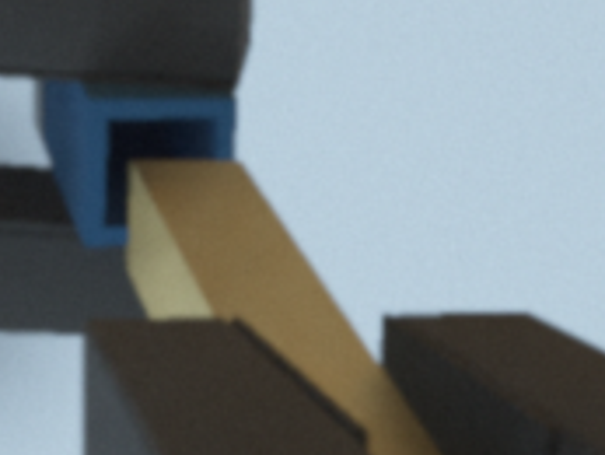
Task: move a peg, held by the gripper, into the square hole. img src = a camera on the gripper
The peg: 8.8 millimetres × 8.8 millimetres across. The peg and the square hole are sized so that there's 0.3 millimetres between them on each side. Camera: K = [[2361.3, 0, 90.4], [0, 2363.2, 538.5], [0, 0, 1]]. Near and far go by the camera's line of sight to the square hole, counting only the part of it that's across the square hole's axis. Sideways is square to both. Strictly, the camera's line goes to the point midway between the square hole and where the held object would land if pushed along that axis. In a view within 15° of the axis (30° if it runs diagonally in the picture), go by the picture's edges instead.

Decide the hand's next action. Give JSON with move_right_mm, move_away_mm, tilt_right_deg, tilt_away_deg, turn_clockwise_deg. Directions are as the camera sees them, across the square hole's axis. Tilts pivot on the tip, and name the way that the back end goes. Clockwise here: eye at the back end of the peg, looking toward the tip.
{"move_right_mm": 0.0, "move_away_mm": 0.0, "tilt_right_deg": 0, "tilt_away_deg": 0, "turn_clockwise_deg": 0}
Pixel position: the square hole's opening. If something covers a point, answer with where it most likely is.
(161, 173)
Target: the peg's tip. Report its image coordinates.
(184, 214)
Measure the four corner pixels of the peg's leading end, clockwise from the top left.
(131, 161), (241, 160), (235, 266), (127, 268)
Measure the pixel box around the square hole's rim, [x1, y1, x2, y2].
[103, 117, 219, 228]
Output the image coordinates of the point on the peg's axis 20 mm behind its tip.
(231, 298)
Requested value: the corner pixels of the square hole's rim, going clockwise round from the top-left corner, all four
(107, 118), (219, 117), (213, 226), (103, 228)
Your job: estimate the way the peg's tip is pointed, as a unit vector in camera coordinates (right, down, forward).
[-0.13, -0.43, 0.90]
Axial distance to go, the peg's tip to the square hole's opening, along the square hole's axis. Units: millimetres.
11.5 mm
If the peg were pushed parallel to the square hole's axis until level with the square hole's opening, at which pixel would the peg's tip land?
(161, 173)
